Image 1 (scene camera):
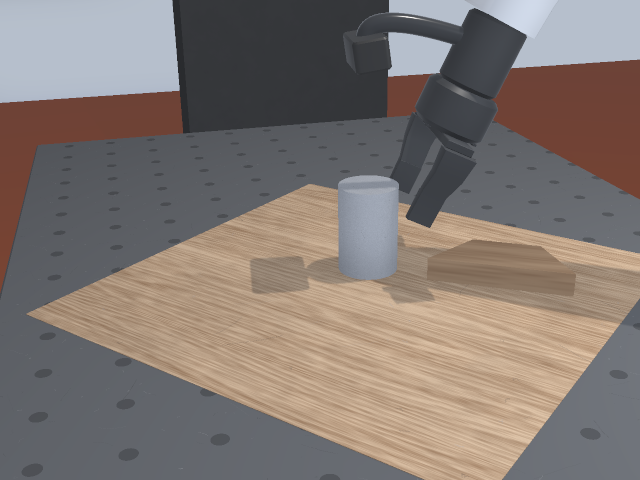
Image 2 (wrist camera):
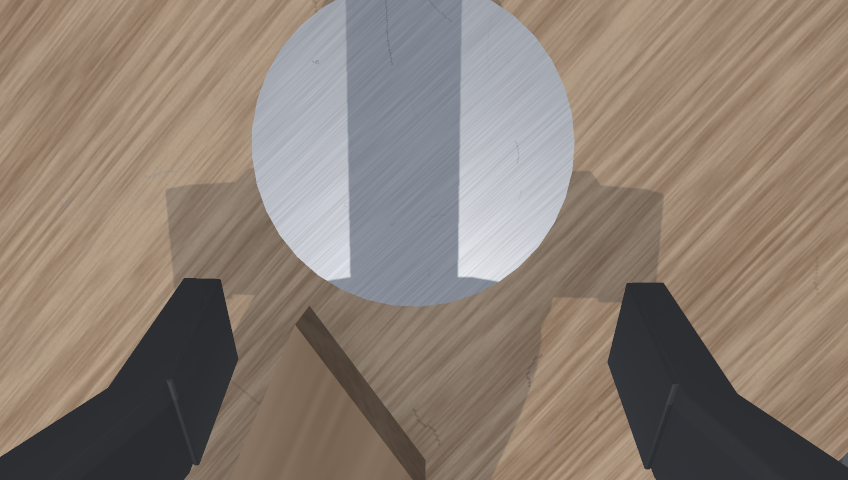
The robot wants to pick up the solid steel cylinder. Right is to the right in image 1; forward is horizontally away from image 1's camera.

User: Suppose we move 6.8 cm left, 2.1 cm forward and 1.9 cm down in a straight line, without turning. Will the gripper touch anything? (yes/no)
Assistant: yes
